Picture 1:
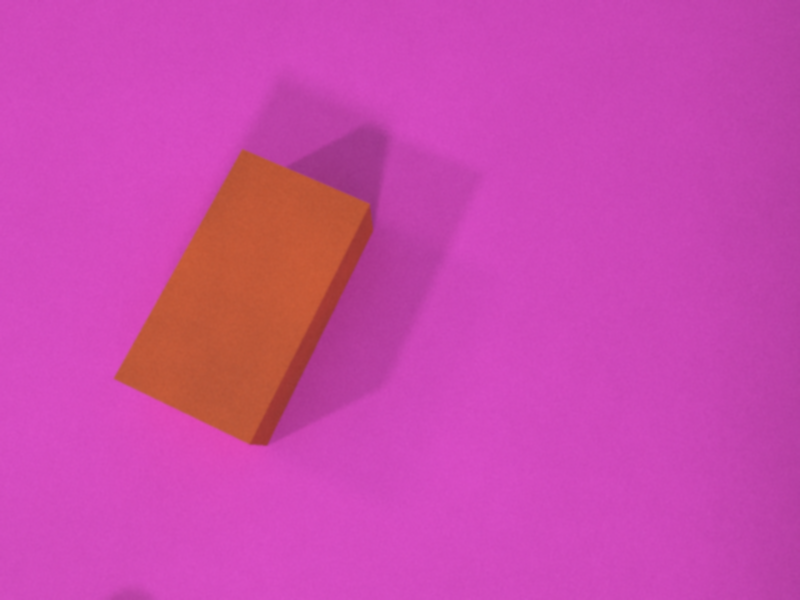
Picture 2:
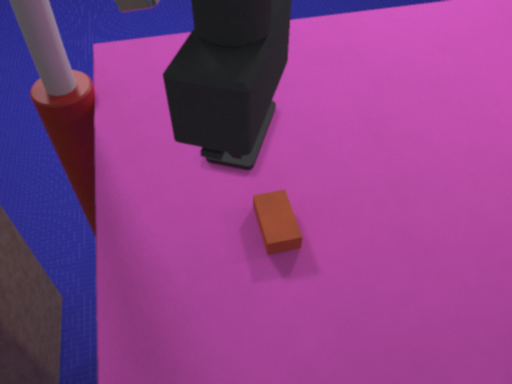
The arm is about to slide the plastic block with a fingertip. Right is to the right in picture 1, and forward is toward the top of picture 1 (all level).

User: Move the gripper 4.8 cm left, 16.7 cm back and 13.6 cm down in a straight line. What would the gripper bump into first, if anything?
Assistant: Nothing
